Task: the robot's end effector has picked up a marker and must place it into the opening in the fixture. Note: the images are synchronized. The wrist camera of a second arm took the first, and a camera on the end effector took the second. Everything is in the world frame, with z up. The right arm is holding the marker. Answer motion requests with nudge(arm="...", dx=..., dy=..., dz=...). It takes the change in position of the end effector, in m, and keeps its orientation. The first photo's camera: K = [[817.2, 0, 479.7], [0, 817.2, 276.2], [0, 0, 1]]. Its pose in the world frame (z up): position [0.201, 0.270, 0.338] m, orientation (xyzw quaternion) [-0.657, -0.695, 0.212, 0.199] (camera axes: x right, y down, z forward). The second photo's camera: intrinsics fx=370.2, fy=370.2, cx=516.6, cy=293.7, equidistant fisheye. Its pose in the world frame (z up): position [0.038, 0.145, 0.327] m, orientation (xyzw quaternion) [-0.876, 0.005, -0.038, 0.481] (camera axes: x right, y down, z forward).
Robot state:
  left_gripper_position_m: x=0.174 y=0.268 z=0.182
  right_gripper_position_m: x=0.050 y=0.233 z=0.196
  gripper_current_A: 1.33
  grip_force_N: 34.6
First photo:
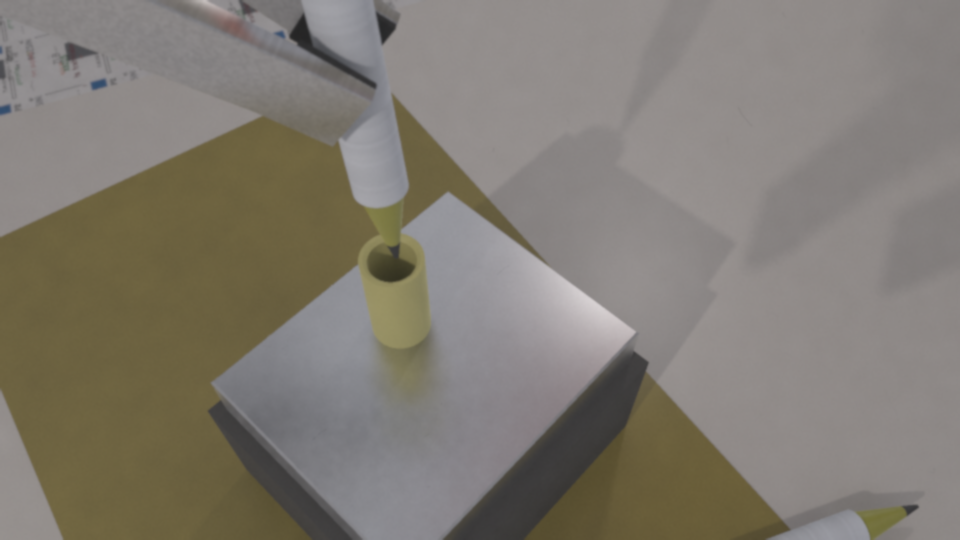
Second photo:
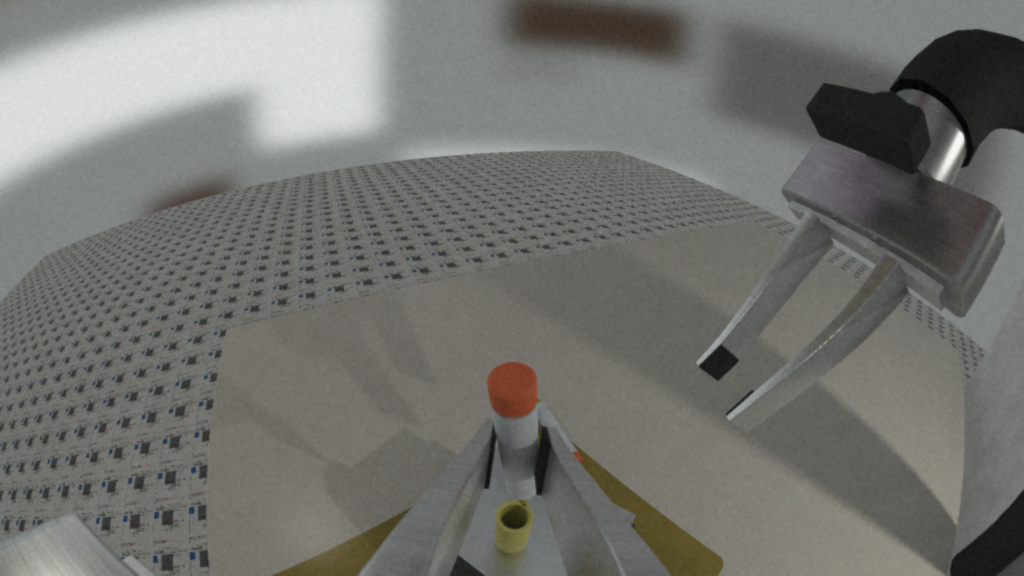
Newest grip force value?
34.6 N
